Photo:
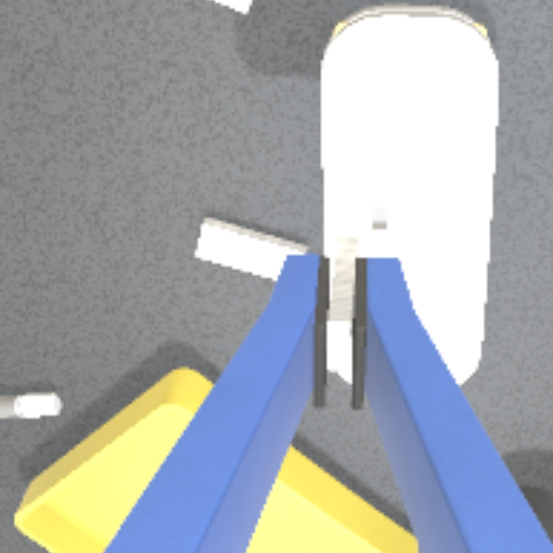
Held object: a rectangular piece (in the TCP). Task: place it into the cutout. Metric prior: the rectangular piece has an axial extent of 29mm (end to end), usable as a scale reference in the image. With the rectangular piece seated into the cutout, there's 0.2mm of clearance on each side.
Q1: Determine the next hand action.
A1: Twist the rectangular piece 2.9 degrees anticlockwise, as seen from its back end. Shift the rectangular piece 6.1 mm to the right and 12.0 mm away from the viewer. Then slide it straight in.

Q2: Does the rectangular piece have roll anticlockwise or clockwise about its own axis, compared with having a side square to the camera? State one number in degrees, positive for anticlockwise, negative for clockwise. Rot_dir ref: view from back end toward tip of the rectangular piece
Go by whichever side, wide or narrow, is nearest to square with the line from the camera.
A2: 3.6
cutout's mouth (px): (379,211)
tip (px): (347,260)
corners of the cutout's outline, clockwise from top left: (370,191), (388,191), (388,230), (371,230)
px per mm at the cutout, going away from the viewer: 3.5
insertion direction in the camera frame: [0.01, -0.40, 0.92]
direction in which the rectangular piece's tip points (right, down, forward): [0.01, -0.40, 0.92]
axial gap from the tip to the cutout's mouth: 44.7 mm
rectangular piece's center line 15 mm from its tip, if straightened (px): (342,301)
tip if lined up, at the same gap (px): (372,311)
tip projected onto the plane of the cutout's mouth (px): (359,166)
